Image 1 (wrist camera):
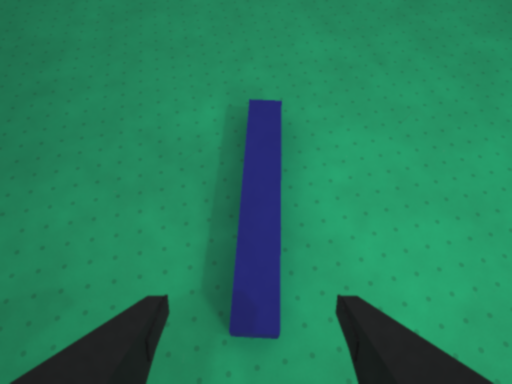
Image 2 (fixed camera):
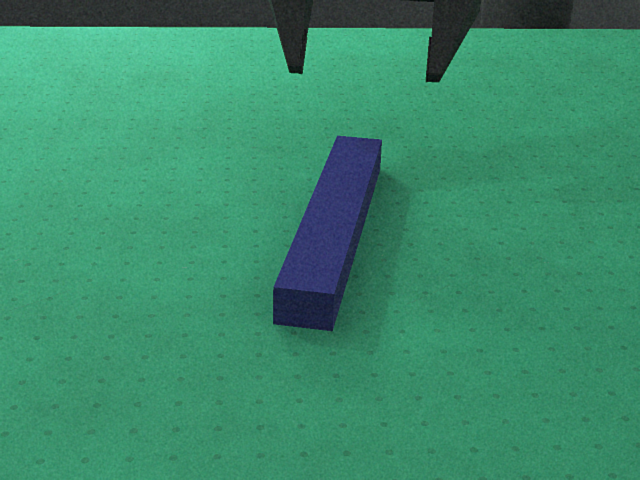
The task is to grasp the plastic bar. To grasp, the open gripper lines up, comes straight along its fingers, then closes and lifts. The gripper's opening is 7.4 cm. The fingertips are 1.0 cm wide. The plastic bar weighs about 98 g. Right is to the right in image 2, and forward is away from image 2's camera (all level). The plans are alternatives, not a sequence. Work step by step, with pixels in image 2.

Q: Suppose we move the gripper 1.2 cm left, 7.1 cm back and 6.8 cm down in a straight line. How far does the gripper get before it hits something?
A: Path of the gripper's tip: (363, 74) to (340, 231)
Height above the table: 6.4 cm to -0.4 cm
After 8.8 cm, a finger hits the table at (410, 220).
Answer: About 8.8 cm

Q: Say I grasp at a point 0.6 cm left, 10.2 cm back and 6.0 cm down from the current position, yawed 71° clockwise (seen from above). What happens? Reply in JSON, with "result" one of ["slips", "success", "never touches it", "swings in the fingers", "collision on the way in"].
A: Open fingertips: (339, 214) and (371, 280)
Their height above the table: 0.4 cm
Way in: a finger hits the plastic bar at (368, 180).
Answer: {"result": "collision on the way in"}
